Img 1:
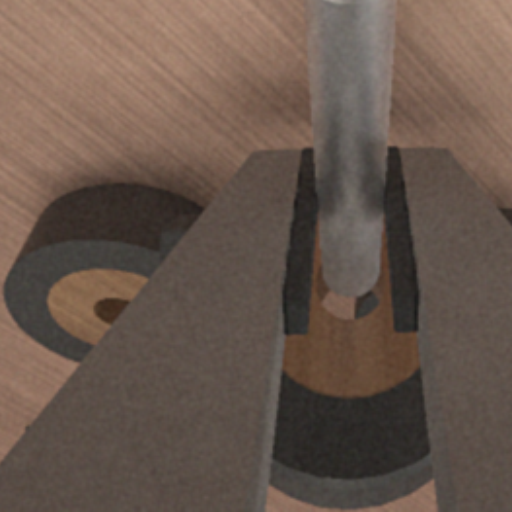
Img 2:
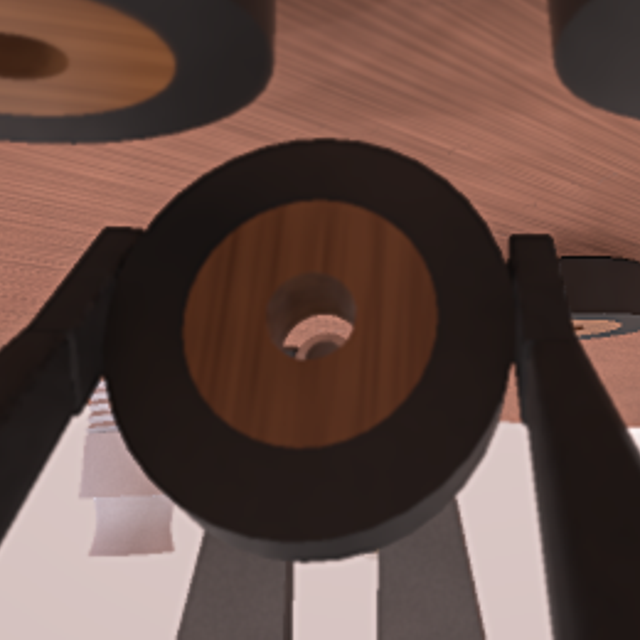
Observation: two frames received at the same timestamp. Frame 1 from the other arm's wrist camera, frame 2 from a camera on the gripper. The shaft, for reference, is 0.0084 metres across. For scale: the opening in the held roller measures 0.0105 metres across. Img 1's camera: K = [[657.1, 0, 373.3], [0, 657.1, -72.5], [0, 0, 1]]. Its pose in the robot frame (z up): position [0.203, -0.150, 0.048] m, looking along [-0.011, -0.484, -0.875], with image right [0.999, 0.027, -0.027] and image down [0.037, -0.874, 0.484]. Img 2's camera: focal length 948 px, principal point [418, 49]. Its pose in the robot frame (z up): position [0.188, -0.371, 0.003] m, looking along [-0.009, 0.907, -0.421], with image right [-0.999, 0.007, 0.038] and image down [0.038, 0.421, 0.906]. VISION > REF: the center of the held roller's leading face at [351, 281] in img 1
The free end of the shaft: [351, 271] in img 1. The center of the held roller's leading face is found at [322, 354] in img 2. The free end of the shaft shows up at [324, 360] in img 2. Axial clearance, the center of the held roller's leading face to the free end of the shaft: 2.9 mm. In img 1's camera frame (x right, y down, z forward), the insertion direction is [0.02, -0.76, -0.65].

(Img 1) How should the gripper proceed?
It's lined up and straight, so slide it straight on.
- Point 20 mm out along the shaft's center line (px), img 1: [351, 321]
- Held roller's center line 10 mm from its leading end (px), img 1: [350, 306]
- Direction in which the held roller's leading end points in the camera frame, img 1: [0.02, -0.76, -0.65]
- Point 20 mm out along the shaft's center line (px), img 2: [307, 303]
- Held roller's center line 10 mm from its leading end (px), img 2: [314, 327]
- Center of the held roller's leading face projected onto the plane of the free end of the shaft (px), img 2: [324, 362]
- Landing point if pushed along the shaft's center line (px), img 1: [351, 272]
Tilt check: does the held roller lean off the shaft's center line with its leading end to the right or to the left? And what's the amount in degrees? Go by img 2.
0°
